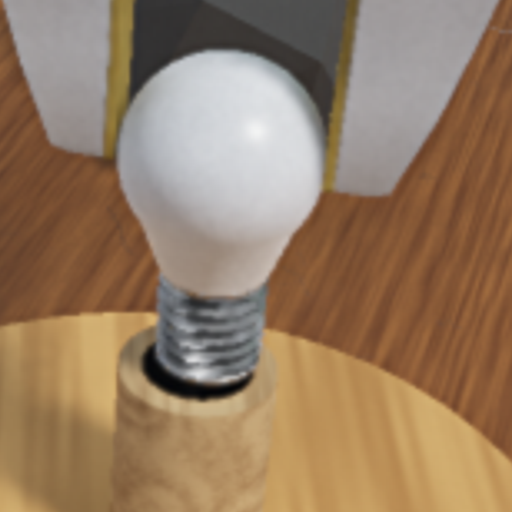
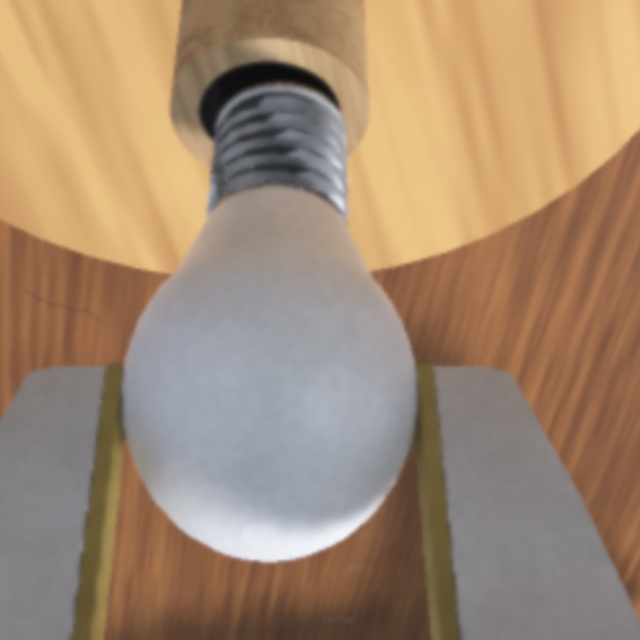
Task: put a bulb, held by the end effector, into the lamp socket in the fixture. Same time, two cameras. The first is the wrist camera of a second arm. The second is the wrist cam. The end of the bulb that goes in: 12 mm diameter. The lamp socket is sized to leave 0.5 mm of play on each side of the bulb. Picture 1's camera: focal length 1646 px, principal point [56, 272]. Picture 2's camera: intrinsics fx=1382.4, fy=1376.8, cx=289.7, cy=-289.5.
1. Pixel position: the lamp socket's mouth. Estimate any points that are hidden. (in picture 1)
[197, 366]
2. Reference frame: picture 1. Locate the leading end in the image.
[208, 354]
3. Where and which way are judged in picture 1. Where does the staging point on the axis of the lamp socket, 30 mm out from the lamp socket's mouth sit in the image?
[217, 132]
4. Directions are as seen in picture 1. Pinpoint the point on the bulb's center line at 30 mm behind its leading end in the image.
[224, 116]
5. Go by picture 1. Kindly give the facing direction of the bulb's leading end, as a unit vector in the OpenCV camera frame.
[-0.01, 0.84, 0.55]
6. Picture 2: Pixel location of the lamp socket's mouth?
[269, 113]
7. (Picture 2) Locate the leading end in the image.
[281, 127]
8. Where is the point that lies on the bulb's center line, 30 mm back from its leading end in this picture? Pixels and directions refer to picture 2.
[267, 447]
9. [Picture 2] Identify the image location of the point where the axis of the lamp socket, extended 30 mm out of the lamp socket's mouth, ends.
[259, 425]
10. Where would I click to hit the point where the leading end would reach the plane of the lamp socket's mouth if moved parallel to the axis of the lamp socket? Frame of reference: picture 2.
[281, 113]
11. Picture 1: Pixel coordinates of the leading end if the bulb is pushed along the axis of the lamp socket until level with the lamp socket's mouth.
[207, 367]
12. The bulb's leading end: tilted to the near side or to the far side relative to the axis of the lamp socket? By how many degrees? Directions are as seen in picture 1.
Near side, 0.5°
